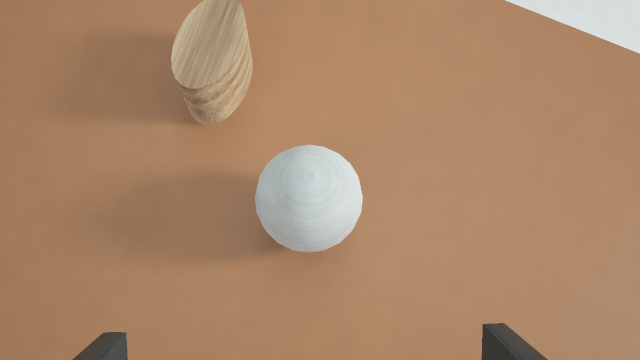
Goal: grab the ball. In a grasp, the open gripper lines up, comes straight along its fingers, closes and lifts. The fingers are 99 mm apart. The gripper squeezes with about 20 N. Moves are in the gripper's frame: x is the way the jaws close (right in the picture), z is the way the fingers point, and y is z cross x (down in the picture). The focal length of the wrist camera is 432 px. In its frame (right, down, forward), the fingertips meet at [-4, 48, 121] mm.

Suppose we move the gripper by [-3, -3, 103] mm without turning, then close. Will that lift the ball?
No.
